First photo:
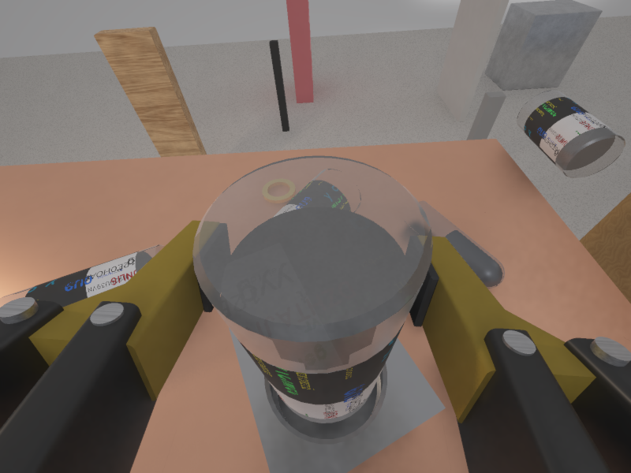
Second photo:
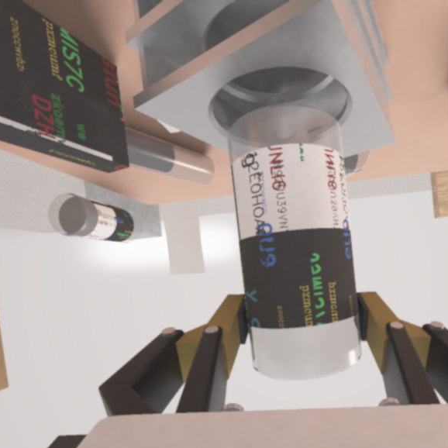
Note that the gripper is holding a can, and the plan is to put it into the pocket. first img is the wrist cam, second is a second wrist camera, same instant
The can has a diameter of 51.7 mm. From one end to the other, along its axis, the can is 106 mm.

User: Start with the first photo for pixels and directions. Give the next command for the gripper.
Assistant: It's lined up and straight, so slide it straight in.
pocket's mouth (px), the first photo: (325, 368)
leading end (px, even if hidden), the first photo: (324, 363)
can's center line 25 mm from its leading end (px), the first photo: (322, 346)
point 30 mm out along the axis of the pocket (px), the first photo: (323, 349)
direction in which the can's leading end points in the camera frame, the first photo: [0.05, 0.64, 0.76]
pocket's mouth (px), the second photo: (281, 117)
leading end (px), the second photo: (284, 134)
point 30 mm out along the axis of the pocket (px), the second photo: (288, 183)
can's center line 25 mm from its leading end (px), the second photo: (289, 188)
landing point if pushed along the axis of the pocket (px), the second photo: (282, 118)
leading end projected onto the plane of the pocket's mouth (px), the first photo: (324, 367)
